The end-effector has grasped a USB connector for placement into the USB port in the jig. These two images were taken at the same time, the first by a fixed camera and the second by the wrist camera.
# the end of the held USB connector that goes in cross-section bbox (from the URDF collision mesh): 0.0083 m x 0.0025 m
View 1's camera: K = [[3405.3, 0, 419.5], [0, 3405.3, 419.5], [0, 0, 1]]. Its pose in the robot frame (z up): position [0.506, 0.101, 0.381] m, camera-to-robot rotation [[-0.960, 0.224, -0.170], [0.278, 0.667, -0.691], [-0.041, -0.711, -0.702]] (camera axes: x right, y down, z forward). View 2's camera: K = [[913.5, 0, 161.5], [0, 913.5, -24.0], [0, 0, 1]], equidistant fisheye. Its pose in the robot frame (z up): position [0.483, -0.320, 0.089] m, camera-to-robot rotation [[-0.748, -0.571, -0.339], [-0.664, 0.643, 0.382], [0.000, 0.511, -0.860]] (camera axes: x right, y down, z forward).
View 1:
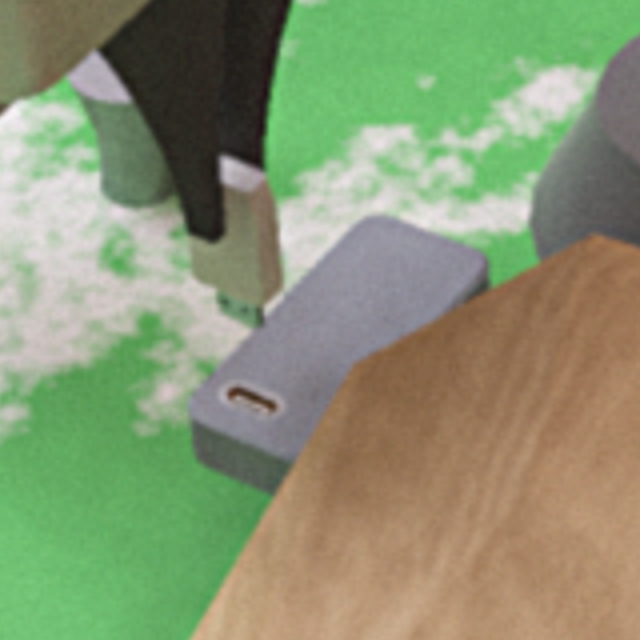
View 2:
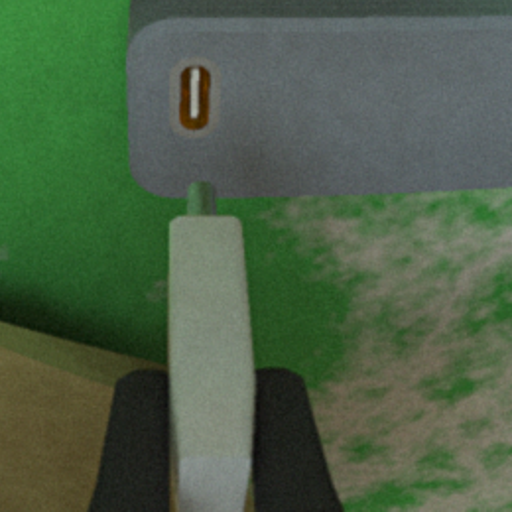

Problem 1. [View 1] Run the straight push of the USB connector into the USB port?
Yes. It's lined up and straight, so slide it straight in.
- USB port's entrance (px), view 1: (252, 400)
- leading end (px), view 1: (241, 317)
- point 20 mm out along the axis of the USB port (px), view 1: (242, 306)
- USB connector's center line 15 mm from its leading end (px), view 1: (234, 244)
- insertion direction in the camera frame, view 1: [0.04, 0.71, 0.70]
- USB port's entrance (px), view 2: (194, 98)
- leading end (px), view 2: (200, 210)
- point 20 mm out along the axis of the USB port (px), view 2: (200, 232)
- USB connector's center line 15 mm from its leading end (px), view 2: (206, 339)
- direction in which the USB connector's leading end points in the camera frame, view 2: [0.00, -0.51, 0.86]
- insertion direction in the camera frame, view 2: [0.00, -0.51, 0.86]
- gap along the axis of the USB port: 17 mm
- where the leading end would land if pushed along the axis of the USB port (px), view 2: (195, 95)
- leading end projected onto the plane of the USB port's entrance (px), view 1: (250, 399)
